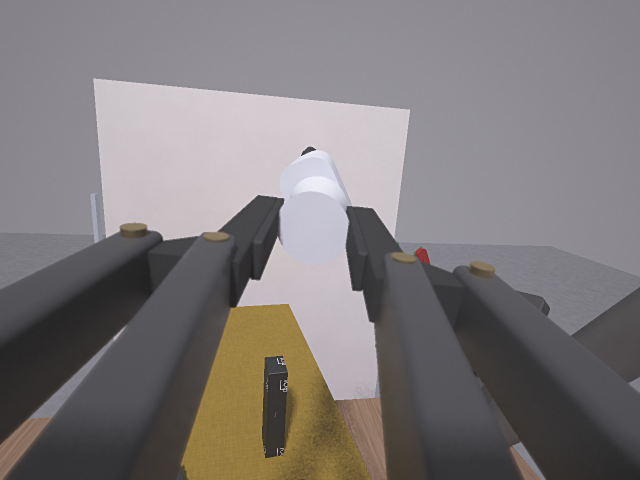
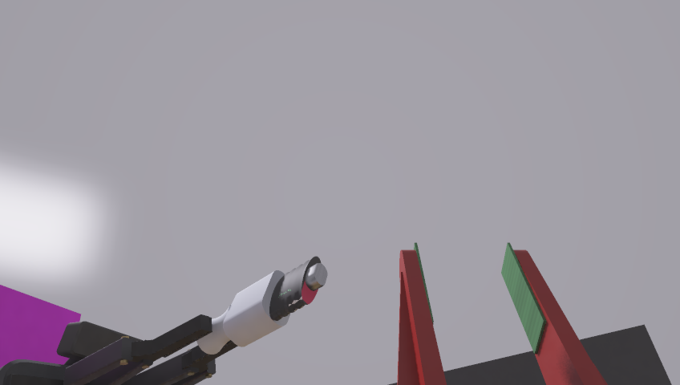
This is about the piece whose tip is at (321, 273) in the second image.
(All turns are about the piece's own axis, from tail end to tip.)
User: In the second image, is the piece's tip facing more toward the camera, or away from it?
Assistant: toward
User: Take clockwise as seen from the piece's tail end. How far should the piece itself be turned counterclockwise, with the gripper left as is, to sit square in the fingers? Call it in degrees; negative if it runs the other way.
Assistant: -30
